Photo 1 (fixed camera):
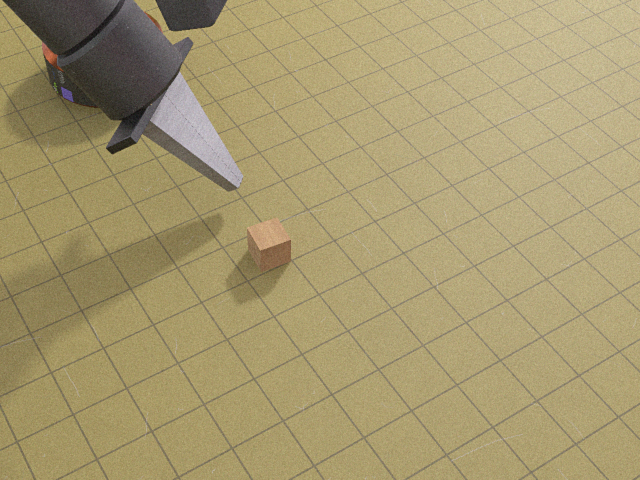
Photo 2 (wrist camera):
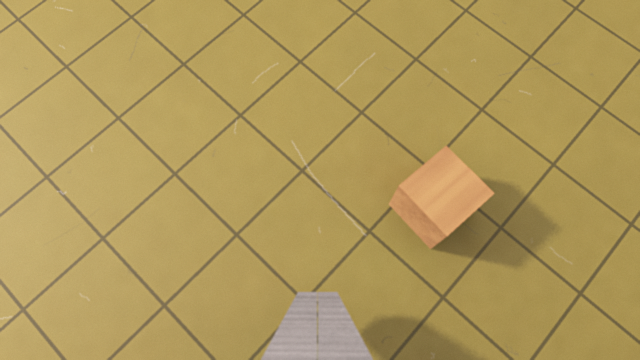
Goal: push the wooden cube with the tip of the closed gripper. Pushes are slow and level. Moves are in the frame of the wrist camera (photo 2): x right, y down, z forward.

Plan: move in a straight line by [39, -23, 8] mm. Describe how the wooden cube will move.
It slides, and turns counterclockwise by about 35° (seen from above).

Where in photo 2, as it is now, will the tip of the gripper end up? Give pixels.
[446, 218]

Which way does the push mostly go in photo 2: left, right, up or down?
right

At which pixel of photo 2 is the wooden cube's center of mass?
[438, 199]
